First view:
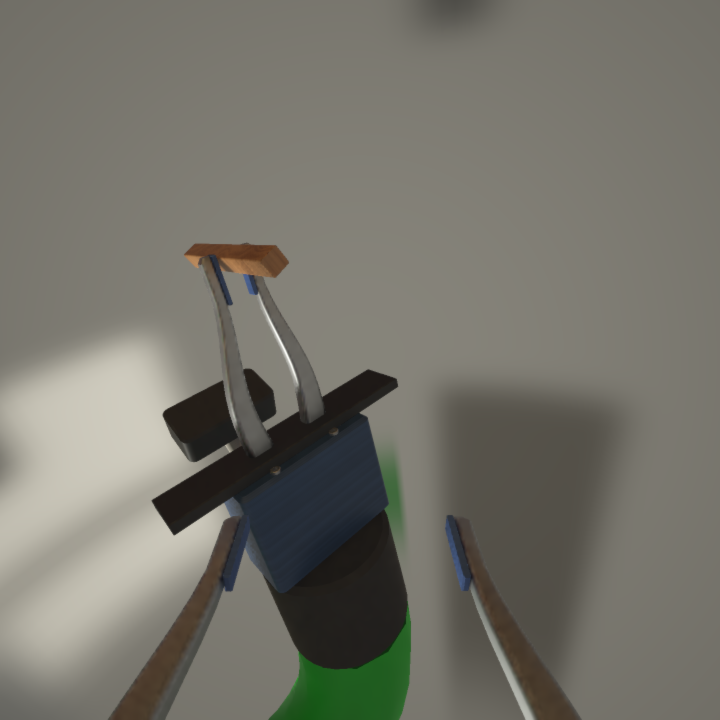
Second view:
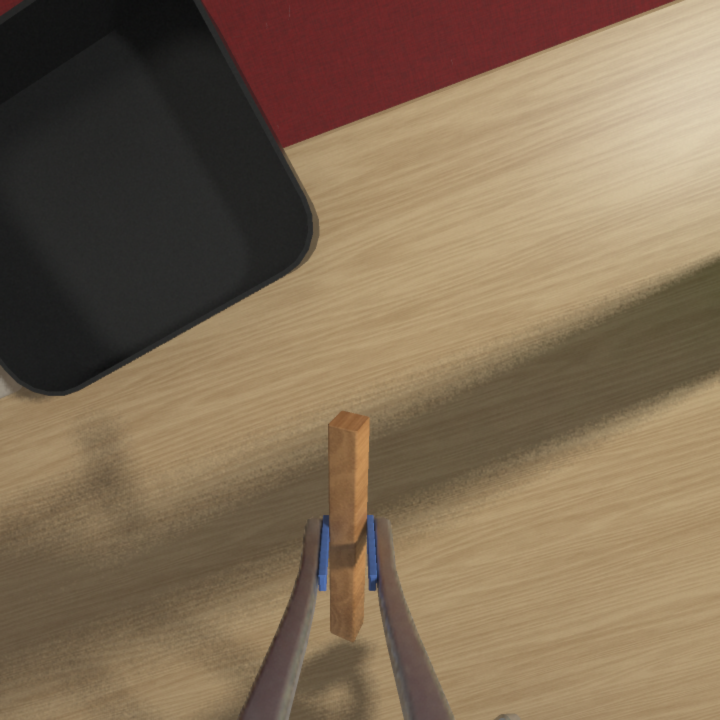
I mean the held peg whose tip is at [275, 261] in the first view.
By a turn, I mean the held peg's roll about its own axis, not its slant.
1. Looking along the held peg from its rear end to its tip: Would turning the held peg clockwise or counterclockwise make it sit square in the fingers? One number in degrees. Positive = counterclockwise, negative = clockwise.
24.6

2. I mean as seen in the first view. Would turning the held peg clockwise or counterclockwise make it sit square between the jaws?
Clockwise
